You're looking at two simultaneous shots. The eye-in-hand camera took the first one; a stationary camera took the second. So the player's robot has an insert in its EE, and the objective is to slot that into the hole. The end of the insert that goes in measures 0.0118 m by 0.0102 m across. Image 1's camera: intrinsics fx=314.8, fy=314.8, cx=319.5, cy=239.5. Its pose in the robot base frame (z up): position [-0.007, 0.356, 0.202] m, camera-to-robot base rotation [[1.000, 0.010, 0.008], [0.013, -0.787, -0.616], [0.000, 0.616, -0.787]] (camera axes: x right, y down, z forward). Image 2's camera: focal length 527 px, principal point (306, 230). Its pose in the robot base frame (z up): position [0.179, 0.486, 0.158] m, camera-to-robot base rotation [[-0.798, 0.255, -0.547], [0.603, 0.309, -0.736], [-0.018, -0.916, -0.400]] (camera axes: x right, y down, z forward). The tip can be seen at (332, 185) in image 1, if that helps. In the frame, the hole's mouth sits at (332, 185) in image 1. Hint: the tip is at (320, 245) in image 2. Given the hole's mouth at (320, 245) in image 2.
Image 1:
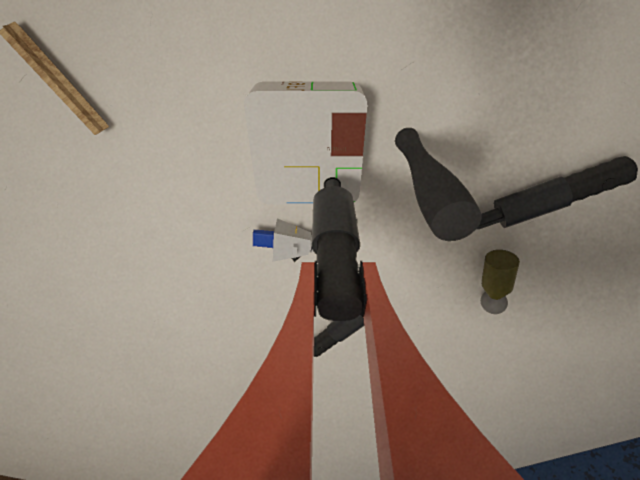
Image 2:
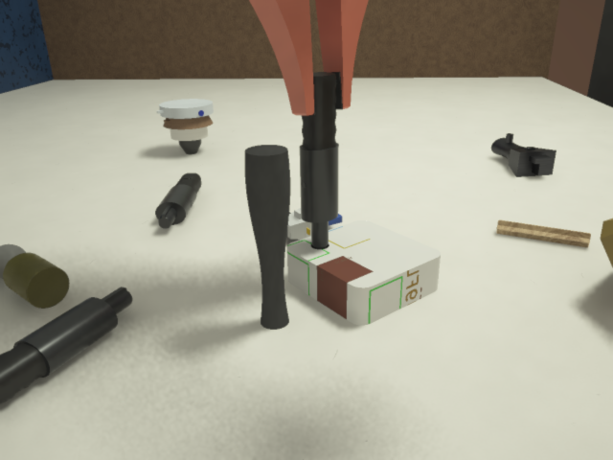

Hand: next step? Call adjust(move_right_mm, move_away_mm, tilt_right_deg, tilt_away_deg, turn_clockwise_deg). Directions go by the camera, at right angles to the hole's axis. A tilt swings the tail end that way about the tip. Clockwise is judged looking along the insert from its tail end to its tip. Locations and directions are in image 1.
adjust(0.0, 0.0, 0, 0, 0)

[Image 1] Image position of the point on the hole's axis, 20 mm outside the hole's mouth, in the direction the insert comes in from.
(333, 201)

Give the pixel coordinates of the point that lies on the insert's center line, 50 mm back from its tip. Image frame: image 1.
(335, 232)

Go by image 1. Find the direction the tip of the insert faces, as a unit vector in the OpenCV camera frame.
[0.00, -0.62, 0.79]

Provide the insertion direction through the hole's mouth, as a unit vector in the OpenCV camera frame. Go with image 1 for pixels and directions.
[0.00, -0.62, 0.79]

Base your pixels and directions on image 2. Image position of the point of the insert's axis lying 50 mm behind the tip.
(319, 164)

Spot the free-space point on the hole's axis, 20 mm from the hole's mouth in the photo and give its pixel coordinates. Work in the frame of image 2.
(319, 214)

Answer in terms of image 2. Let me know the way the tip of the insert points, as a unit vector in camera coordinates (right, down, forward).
[0.02, 0.92, 0.40]

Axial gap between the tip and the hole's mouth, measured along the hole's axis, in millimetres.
0 mm

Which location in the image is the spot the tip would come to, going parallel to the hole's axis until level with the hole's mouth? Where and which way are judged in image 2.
(320, 245)

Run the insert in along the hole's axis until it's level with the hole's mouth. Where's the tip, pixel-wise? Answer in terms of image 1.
(332, 184)

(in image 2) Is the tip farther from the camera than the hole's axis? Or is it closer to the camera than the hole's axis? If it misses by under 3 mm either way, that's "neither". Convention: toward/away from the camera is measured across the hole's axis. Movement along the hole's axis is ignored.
neither
